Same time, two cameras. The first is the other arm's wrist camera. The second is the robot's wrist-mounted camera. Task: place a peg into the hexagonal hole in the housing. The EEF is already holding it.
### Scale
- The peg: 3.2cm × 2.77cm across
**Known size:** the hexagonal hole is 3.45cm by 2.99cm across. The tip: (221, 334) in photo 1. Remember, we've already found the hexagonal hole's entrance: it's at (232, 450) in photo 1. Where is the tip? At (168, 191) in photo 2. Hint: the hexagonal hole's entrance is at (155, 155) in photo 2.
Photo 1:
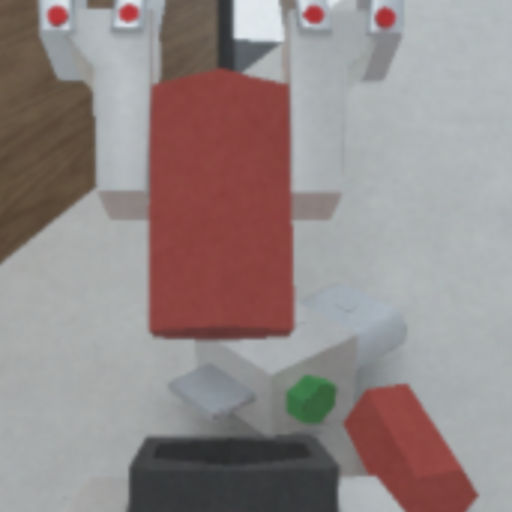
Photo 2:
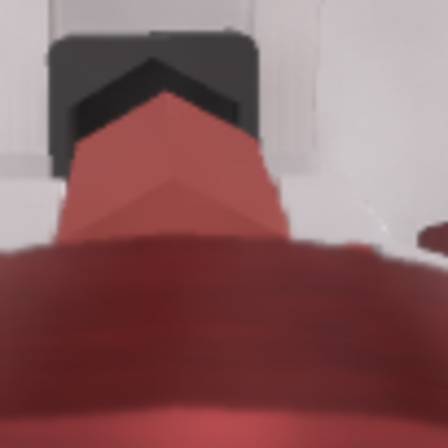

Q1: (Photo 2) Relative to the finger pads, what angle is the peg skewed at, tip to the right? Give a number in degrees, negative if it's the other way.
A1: -1

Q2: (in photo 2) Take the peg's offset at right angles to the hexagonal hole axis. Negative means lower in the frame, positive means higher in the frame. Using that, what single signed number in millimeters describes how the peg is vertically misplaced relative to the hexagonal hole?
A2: -2.5 mm

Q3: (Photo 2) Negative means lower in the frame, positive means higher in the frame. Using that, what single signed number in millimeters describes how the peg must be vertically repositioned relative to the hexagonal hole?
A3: +2.5 mm

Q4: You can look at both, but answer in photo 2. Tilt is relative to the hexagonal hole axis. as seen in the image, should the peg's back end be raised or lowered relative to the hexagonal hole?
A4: it should be raised.

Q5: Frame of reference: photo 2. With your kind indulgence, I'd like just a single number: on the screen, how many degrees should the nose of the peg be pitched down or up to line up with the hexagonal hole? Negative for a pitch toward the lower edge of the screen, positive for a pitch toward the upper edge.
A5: -7°
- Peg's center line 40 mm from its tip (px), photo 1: (220, 141)
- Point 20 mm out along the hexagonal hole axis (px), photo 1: (232, 349)
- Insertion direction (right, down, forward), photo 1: [0.00, 0.99, -0.12]
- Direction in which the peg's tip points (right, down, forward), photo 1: [0.01, 0.97, -0.23]
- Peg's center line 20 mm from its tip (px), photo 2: (170, 230)
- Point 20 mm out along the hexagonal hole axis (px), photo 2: (154, 172)
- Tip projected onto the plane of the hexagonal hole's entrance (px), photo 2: (167, 170)
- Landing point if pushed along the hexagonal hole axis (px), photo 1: (221, 448)

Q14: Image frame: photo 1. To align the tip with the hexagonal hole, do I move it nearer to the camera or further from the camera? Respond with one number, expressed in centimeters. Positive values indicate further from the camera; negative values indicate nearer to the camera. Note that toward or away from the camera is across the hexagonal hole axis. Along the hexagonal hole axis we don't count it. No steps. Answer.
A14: -0.26
